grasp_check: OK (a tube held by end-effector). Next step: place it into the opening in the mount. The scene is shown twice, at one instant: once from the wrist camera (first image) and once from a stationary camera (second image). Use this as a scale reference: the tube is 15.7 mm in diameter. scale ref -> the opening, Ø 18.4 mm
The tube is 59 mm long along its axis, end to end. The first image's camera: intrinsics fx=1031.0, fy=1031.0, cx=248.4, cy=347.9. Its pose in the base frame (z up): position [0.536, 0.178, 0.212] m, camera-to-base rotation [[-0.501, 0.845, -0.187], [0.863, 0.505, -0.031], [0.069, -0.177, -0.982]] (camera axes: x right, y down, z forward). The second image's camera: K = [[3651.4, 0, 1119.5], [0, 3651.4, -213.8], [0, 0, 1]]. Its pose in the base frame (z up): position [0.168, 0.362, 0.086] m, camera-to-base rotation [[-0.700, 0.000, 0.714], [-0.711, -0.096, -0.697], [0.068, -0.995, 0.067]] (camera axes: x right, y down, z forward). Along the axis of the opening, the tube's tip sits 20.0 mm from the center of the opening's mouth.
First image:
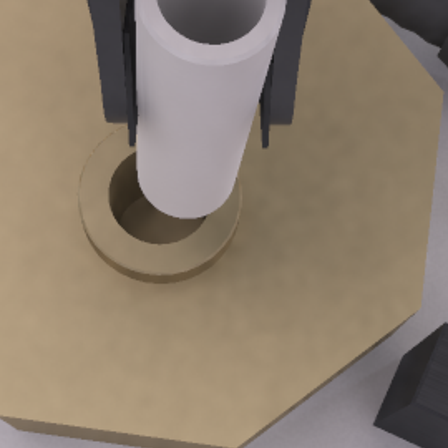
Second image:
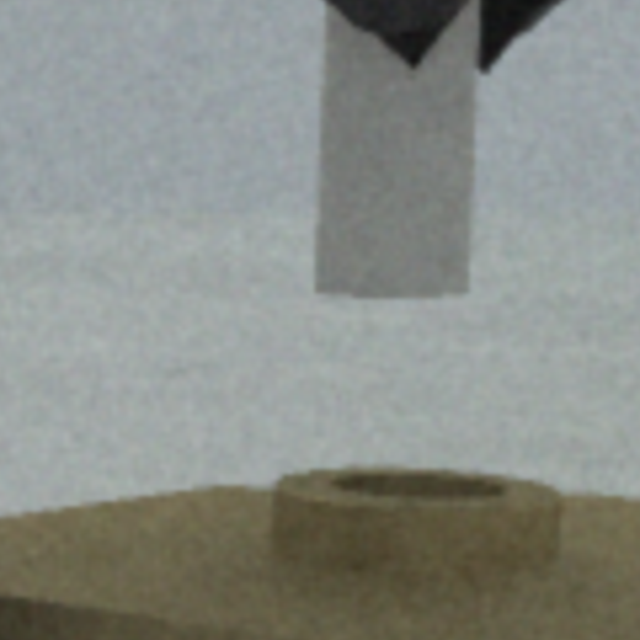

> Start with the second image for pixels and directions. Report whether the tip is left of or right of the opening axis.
left

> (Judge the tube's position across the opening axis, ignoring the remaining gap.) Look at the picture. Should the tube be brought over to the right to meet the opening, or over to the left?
right

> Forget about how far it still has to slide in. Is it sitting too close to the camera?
Yes

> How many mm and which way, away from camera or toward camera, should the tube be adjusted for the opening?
3 mm away from the camera.

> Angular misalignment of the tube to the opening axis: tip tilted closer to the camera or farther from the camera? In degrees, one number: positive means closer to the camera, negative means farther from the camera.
-1.0

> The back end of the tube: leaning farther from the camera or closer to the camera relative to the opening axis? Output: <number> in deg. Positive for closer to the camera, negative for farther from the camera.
+1.0

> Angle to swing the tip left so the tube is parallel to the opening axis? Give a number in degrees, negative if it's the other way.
+2.4

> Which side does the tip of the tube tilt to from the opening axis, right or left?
right
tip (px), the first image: (186, 170)
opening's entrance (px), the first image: (160, 194)
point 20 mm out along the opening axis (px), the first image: (158, 154)
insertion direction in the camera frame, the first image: [-0.07, 0.18, 0.98]
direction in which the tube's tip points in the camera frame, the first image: [-0.10, 0.15, 0.98]
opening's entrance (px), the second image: (419, 486)
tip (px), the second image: (391, 290)
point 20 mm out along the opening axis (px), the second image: (435, 291)
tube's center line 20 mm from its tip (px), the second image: (399, 94)
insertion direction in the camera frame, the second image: [-0.07, 1.00, -0.07]
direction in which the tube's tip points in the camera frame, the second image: [-0.03, 1.00, -0.04]
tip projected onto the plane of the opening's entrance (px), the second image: (375, 488)
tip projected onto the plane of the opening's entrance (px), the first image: (185, 209)

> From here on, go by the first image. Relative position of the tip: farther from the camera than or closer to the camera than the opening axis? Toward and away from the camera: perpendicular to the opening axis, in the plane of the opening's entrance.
closer
